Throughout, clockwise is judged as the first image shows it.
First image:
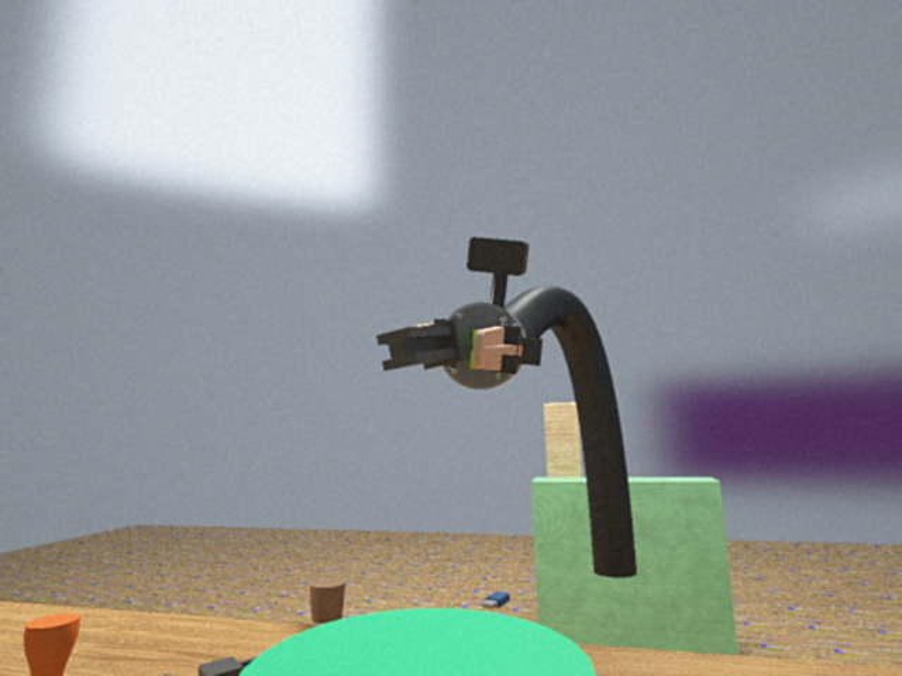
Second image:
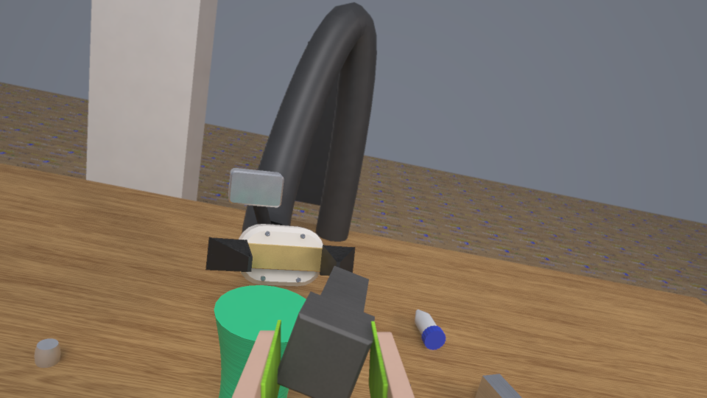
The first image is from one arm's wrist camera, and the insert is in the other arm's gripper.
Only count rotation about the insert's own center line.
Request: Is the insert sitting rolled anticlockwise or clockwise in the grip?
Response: anticlockwise
